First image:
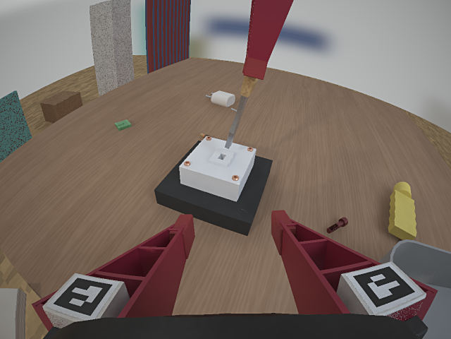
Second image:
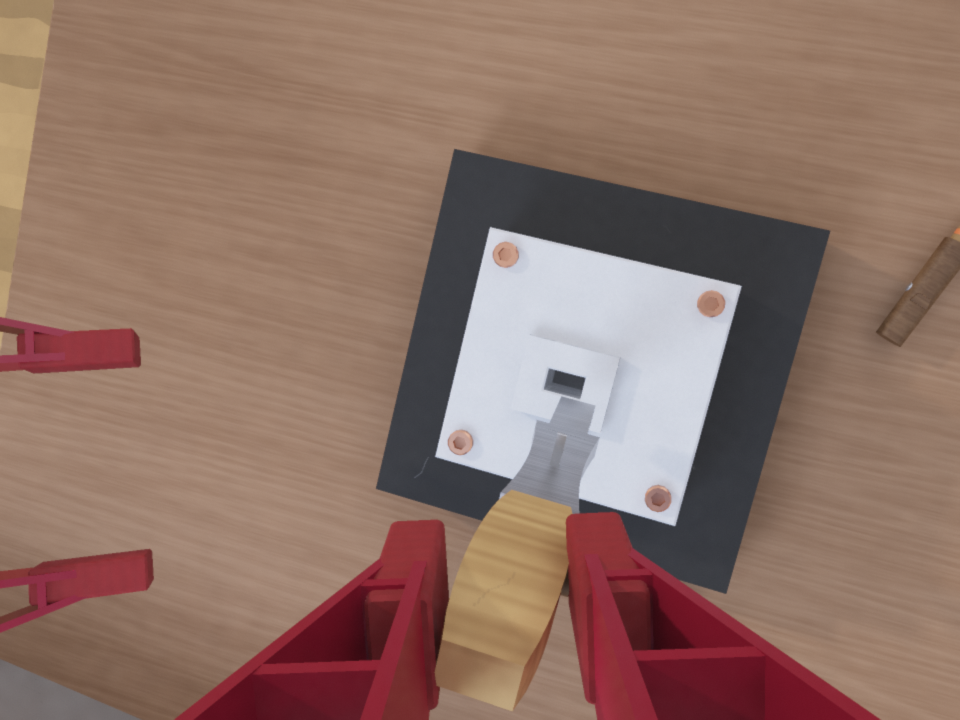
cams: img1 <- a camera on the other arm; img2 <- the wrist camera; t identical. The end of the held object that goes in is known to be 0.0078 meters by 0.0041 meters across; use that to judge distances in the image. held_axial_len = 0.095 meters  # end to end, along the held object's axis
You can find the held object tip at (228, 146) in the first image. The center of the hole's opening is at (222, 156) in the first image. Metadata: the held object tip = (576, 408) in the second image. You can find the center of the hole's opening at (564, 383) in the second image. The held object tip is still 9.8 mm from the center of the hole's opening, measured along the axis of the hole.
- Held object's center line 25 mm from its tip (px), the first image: (235, 123)
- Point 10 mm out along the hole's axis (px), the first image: (222, 147)
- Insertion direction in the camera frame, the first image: [-0.07, 0.76, 0.64]
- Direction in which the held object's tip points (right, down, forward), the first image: [-0.26, 0.71, 0.66]
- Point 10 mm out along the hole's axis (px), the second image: (559, 388)
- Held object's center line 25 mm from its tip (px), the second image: (561, 450)
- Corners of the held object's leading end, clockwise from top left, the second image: (561, 395), (595, 405), (591, 422), (557, 412)
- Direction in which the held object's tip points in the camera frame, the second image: [0.23, -0.26, 0.94]
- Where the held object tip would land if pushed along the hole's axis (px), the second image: (580, 403)
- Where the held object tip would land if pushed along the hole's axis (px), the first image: (227, 154)

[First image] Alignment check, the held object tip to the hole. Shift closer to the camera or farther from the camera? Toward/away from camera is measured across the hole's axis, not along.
Closer

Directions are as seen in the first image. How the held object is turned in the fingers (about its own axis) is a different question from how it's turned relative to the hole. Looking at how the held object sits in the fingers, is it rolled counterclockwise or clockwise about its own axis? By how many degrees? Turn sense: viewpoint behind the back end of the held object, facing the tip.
15.0° clockwise

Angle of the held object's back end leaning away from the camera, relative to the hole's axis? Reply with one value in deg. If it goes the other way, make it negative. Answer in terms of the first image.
-2.6

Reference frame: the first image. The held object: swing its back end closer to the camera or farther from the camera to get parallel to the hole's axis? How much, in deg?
2.6° farther

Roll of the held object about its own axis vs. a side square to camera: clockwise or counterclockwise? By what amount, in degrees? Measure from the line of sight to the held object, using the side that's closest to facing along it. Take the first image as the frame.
Unclear from this view: somewhere between 34.0° clockwise and 14.0° counterclockwise. I'd look again from closer, or from another side.

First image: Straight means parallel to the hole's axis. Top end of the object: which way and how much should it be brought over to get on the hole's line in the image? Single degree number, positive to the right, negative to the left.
-11.1°

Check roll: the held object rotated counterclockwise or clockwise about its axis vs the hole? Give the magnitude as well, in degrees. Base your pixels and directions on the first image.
0.5° clockwise

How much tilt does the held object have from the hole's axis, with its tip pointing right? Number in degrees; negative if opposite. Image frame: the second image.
1.8

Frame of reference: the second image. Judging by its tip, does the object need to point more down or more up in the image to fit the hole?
down
